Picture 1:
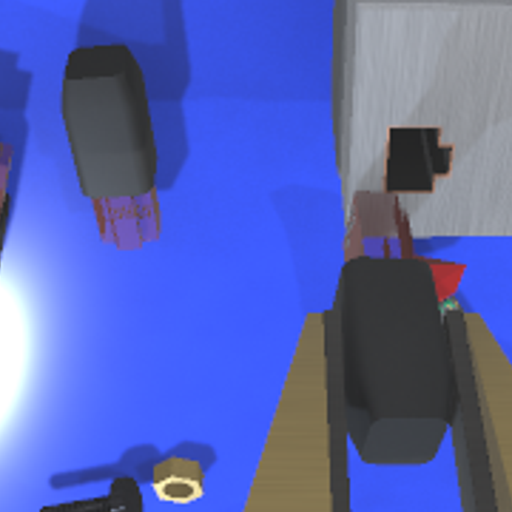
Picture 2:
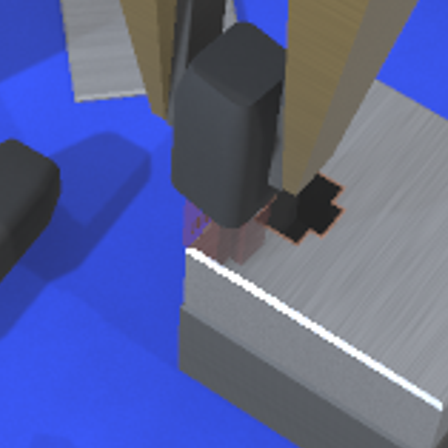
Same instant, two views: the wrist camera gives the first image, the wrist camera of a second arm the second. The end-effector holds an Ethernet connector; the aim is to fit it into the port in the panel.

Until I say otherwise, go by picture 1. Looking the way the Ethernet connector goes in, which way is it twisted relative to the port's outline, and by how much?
Clockwise, 7.4°
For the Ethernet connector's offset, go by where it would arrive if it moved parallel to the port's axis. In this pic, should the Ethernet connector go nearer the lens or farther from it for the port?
Nearer
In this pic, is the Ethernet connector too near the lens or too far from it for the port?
Too far
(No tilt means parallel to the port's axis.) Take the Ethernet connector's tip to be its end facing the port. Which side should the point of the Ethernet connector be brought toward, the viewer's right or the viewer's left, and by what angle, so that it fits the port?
The viewer's right, 1.8°
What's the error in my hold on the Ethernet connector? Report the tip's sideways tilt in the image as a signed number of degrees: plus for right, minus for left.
-1.8°
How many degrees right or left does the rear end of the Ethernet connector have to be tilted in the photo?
1.8° left.
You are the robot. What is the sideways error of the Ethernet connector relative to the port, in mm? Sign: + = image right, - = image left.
-7.7 mm
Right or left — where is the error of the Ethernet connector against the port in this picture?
Left
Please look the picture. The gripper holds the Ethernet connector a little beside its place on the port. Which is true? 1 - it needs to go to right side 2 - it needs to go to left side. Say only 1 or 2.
1
